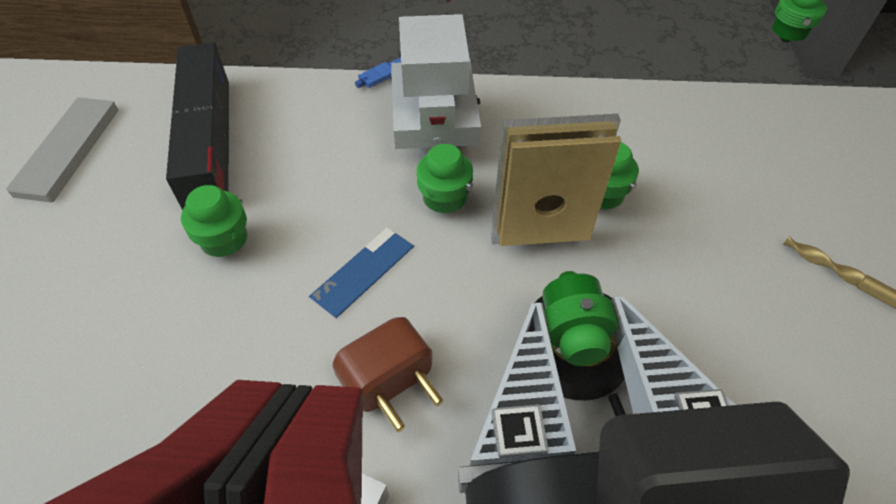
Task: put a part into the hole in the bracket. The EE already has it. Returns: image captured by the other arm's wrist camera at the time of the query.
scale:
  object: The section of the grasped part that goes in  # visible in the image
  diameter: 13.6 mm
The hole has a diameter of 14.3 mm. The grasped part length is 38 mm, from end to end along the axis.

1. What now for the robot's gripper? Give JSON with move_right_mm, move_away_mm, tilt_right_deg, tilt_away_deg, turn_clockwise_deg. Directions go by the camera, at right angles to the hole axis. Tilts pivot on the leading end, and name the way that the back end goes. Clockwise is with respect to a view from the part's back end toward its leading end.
{"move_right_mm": 0.0, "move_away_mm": 0.0, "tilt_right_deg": 0, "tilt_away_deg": 0, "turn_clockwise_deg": 0}

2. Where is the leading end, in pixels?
(567, 275)

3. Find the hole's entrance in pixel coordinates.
(550, 206)

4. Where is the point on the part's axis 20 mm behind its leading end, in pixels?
(577, 316)

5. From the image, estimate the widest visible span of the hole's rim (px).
31

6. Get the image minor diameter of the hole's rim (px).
19

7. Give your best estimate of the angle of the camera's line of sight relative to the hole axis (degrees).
51

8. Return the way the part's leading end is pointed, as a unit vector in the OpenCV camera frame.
[-0.09, -0.80, 0.59]

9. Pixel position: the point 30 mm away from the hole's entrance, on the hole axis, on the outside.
(563, 258)

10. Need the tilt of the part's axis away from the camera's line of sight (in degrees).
58

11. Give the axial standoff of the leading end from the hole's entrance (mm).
39

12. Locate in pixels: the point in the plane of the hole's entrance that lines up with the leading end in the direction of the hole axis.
(550, 206)

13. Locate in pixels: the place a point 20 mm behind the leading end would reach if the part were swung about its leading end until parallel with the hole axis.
(577, 316)

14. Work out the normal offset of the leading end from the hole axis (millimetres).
0
